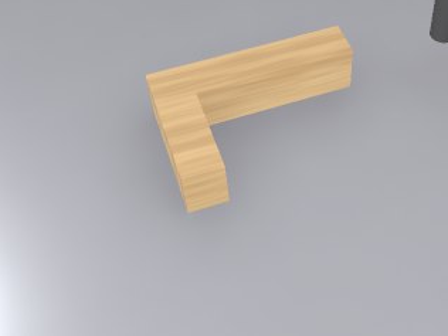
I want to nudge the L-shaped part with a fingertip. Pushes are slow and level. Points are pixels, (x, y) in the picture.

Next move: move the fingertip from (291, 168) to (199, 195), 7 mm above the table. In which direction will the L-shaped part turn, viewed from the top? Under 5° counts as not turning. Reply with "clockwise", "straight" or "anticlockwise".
clockwise
